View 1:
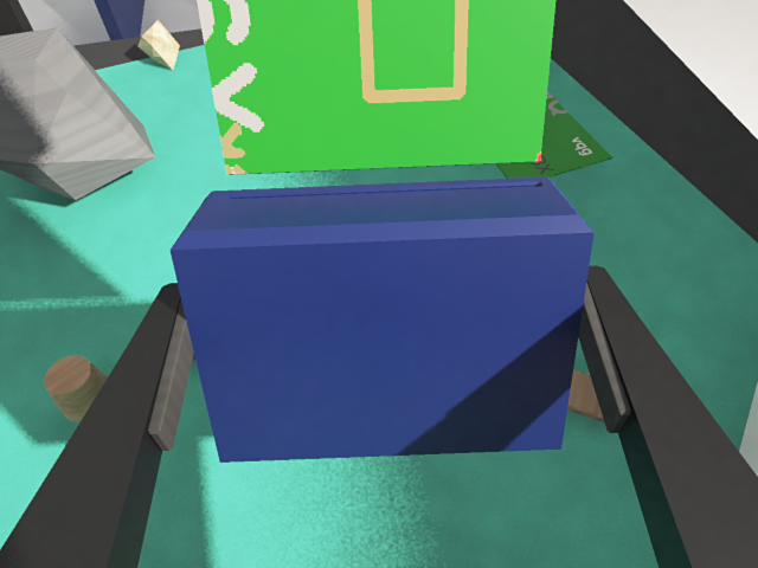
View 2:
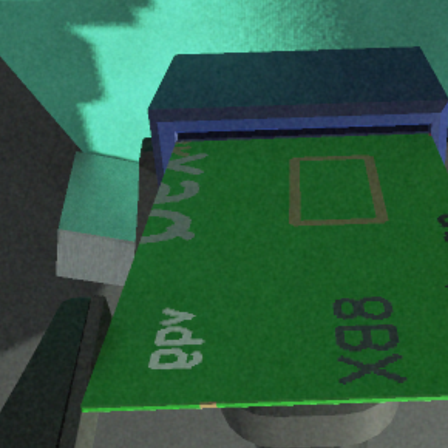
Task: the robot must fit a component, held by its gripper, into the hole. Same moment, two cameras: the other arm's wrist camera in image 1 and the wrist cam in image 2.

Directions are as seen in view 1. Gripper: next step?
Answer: It's lined up and straight, so guide it straight in.
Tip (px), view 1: (383, 168)
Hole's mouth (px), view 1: (384, 190)
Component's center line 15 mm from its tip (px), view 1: (379, 77)
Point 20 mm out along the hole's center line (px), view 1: (379, 71)
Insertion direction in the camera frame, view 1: [0.04, 0.87, 0.48]
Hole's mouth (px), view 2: (303, 132)
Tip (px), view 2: (303, 139)
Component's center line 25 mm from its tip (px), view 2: (305, 187)
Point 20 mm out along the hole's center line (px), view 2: (304, 168)
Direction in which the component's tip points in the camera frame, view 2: [-0.02, -0.53, 0.85]
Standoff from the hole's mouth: 4 mm
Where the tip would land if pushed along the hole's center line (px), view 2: (303, 132)
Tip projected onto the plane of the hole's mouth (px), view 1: (384, 190)
